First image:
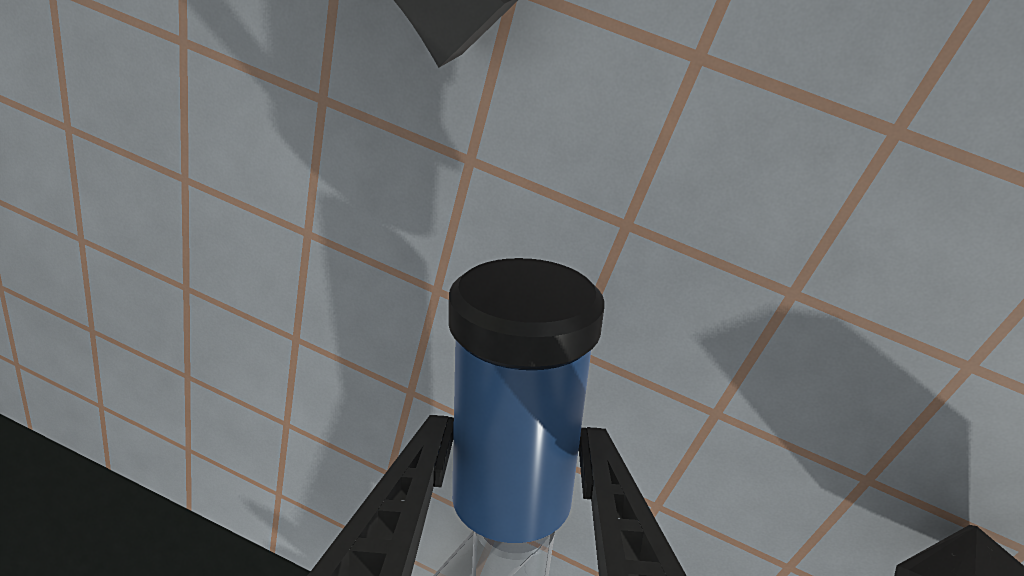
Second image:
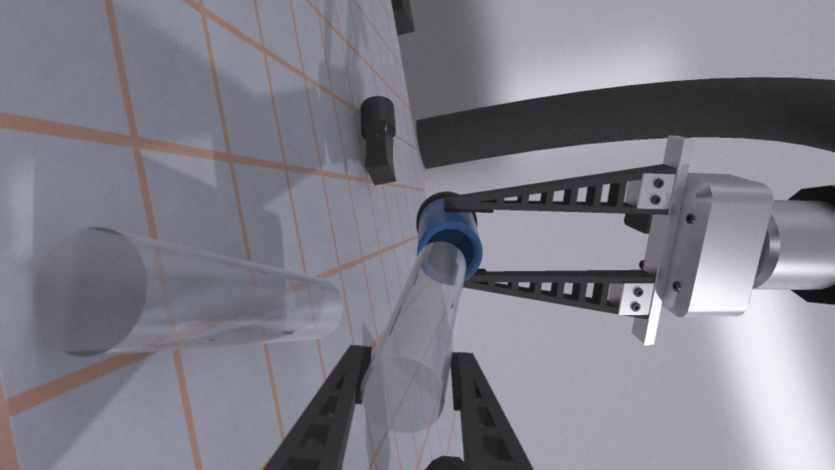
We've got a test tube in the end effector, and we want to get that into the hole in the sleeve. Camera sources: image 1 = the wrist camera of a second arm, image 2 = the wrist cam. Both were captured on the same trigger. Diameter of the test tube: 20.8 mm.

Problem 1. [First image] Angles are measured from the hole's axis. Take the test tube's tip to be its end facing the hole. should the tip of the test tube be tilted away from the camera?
yes

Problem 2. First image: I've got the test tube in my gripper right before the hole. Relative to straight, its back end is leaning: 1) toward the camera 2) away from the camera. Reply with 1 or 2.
2

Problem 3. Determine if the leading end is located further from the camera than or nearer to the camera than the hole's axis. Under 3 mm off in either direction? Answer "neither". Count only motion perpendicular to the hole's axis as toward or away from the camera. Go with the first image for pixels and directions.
further

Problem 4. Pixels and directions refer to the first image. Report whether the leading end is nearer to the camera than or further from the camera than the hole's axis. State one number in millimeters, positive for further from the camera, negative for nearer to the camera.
+4.0

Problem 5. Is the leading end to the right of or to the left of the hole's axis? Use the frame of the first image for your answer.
right

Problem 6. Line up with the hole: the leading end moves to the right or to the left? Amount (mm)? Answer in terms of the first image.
left, 1.2 mm

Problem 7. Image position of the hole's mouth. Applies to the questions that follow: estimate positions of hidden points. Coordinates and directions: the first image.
(511, 497)

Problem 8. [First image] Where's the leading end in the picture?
(515, 521)

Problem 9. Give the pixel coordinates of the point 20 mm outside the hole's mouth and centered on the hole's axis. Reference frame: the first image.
(507, 555)

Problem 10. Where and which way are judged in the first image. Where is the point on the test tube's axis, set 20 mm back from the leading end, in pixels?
(510, 568)

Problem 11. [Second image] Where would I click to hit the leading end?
(441, 264)

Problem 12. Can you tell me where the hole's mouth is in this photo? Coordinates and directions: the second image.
(449, 253)

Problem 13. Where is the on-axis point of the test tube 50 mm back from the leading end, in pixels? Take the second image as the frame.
(427, 311)

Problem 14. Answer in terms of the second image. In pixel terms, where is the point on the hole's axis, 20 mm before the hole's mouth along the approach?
(451, 268)

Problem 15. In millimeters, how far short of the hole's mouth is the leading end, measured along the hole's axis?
12.1 mm

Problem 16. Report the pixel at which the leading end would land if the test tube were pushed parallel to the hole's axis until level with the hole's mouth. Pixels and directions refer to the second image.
(440, 255)

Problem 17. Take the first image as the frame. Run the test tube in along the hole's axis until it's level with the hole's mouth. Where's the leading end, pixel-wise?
(517, 485)

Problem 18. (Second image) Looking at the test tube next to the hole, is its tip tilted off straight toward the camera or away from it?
Its tip is tilted off away from the camera.

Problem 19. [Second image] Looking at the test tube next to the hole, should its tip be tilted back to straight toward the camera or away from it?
Its tip should be tilted back toward the camera.

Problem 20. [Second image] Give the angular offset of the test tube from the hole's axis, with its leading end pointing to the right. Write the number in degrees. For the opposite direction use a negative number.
+6

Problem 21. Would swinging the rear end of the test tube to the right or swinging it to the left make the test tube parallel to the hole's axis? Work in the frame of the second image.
right

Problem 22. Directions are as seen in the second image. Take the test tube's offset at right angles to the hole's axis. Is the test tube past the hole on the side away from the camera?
Yes
